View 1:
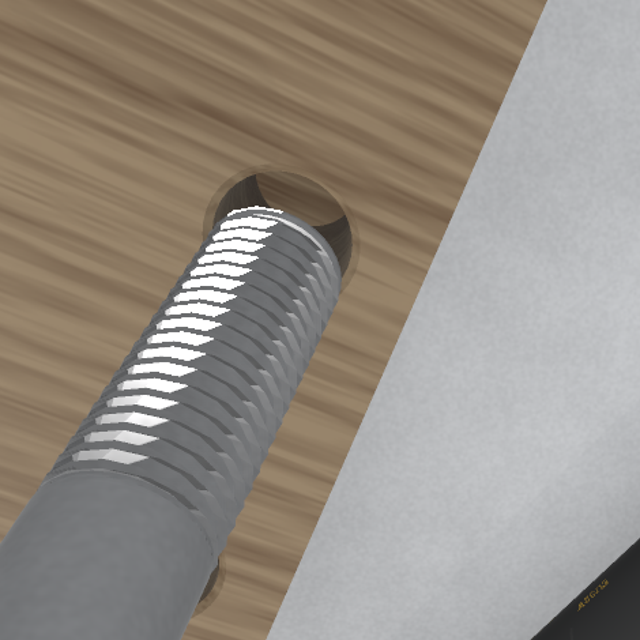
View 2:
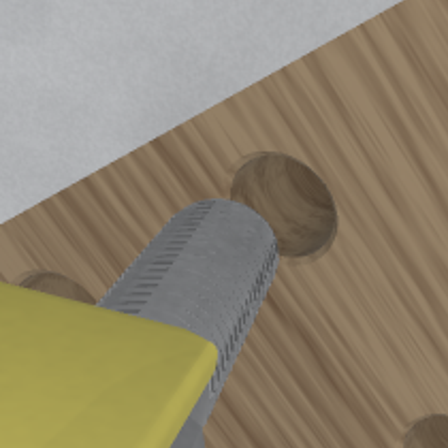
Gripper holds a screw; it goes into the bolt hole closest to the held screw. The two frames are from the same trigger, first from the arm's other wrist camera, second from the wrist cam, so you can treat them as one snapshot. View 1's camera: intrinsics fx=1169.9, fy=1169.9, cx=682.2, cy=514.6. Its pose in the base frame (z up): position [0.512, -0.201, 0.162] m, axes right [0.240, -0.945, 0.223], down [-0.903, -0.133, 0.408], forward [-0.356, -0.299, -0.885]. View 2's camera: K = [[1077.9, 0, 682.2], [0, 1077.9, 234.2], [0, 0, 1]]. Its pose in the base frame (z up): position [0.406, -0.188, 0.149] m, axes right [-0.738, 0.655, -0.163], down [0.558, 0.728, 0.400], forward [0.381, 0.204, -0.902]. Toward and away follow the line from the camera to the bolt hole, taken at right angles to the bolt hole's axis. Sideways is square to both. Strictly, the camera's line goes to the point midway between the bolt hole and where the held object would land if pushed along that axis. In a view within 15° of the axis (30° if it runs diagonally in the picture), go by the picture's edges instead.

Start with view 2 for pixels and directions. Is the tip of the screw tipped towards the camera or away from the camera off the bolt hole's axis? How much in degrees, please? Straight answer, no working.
21° away
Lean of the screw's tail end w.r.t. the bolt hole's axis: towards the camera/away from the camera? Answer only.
towards
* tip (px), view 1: (275, 266)
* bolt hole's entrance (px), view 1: (282, 241)
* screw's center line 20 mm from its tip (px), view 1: (199, 401)
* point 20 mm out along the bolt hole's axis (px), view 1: (263, 290)
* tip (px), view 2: (221, 250)
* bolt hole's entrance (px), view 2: (278, 209)
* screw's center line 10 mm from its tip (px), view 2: (200, 282)
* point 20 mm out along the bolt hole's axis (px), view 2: (177, 286)
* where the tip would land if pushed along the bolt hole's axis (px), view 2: (276, 208)
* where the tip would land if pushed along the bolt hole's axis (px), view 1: (285, 240)
